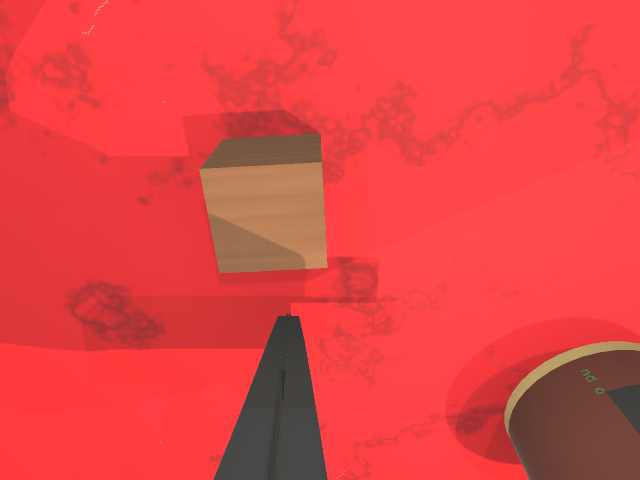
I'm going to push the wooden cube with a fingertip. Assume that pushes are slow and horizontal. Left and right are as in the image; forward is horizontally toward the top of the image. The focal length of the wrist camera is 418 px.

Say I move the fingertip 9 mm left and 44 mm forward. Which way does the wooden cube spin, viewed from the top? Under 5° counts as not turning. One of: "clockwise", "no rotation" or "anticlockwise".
clockwise
